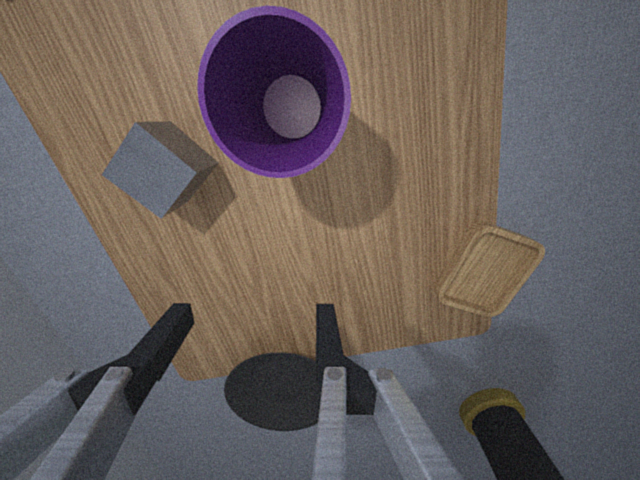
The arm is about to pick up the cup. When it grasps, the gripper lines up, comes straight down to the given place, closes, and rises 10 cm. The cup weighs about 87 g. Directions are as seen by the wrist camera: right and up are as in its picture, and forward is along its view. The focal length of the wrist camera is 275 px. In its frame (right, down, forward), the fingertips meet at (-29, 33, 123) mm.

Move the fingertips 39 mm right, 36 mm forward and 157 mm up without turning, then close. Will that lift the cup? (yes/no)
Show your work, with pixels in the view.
Open fingertips: (290, 24) and (385, 25)
Their height above the table: 88 mm
Way in: a finger hits the cup at (285, 8).
Answer: no
